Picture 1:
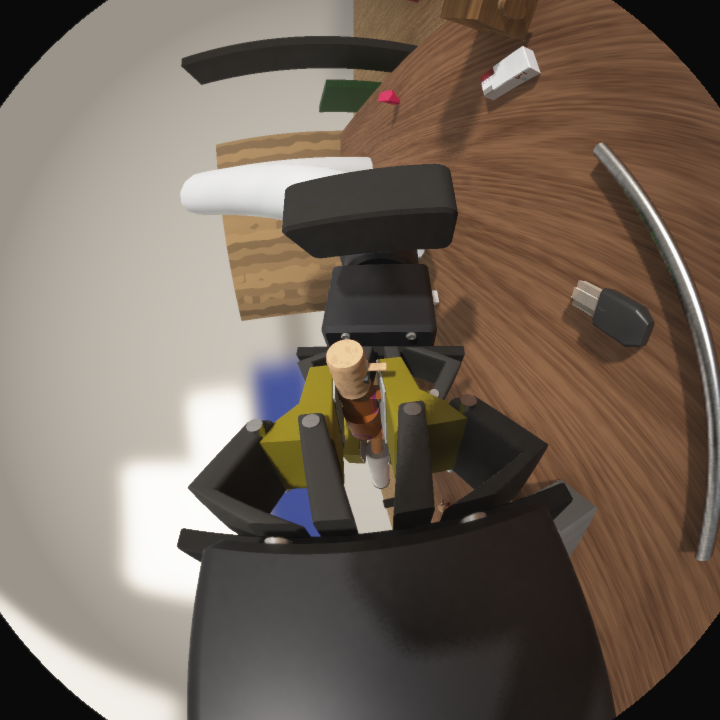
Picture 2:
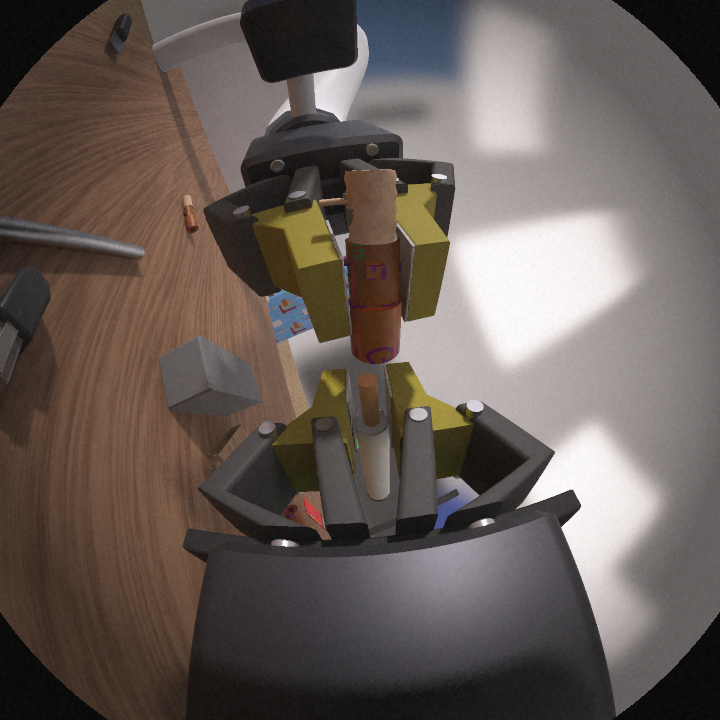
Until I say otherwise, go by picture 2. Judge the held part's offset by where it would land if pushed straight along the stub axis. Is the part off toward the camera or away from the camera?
away from the camera
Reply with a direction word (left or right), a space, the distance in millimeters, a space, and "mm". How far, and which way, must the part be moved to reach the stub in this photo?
left 3.1 mm
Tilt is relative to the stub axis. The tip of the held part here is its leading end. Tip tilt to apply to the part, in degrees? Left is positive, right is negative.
-3°
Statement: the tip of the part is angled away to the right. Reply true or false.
false
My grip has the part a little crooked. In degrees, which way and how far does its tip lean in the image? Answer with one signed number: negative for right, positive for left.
3°
